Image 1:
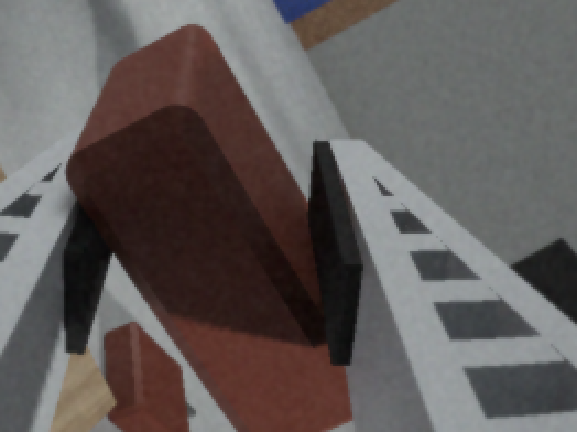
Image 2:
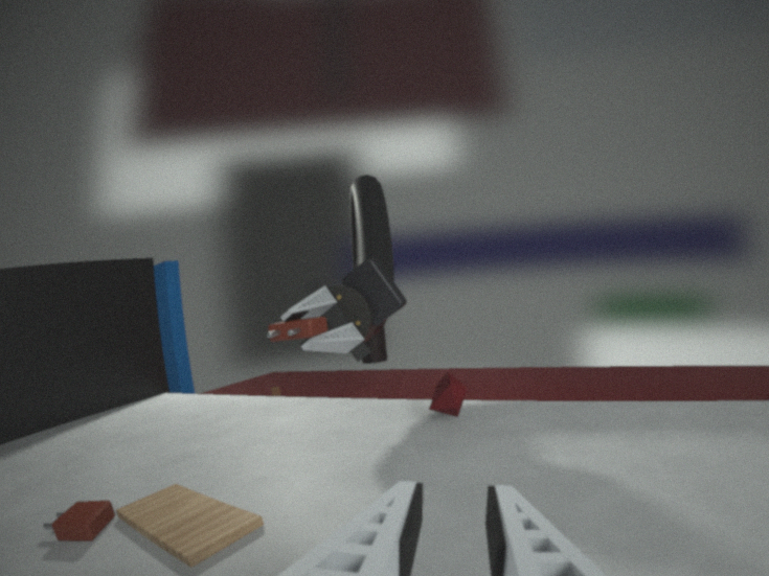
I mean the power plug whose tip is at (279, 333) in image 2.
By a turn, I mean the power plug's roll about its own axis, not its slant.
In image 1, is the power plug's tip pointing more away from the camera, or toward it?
away
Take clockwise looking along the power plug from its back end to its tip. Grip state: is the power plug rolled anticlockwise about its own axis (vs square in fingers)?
yes
